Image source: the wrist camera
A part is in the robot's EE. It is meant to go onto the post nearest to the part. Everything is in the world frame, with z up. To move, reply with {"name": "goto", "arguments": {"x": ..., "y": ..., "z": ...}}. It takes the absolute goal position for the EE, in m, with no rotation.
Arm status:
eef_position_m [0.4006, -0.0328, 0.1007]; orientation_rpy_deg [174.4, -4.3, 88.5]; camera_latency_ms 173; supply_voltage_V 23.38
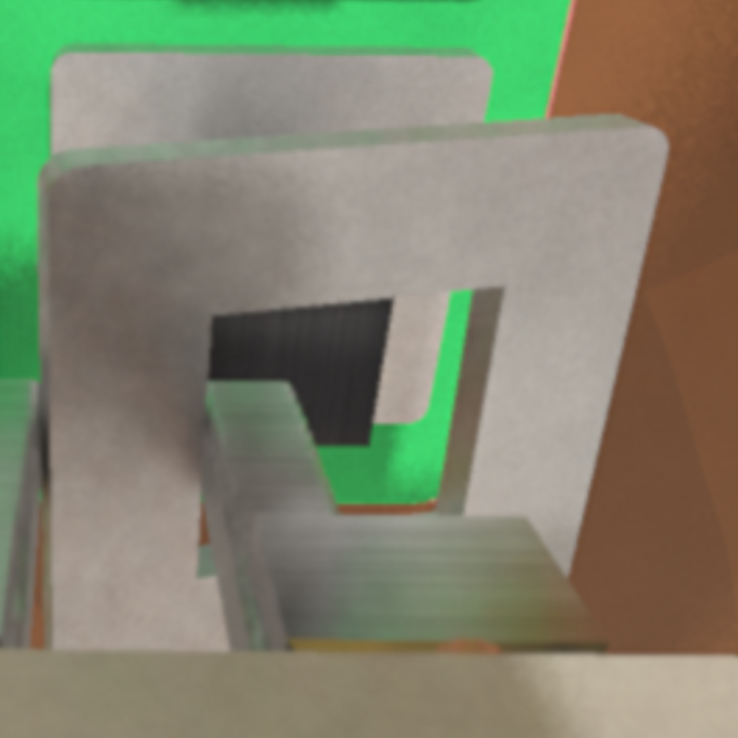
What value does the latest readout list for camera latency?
173 ms
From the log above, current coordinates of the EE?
[0.4006, -0.0328, 0.1007]
